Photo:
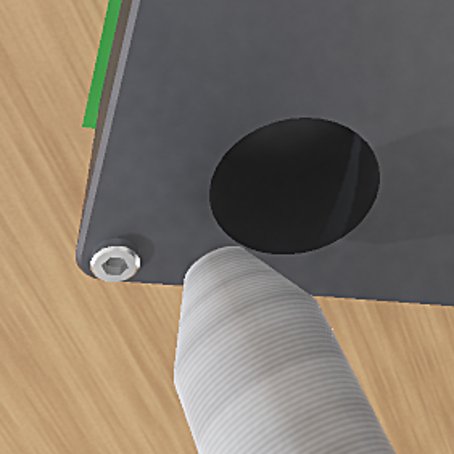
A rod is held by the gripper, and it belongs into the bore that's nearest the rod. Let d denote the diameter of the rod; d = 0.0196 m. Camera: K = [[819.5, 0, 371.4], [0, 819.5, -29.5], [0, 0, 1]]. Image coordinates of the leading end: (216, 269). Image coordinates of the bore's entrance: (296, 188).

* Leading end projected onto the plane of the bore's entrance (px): (214, 226)

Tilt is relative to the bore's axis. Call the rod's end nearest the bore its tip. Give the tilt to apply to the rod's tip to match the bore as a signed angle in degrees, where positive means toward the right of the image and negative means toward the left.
+17°
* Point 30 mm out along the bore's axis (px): (329, 364)

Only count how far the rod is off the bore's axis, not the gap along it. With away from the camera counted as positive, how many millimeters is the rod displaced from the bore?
4.4 mm

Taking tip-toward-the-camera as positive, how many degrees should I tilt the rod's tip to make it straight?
-14 degrees

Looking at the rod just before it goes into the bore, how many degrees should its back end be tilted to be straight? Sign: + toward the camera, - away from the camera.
+14°
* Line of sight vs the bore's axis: 40°
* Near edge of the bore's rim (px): (290, 118)
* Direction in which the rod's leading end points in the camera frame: [-0.48, -0.57, 0.67]
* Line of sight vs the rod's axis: 59°
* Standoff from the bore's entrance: 8.3 mm
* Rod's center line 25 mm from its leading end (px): (293, 446)
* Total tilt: 22°
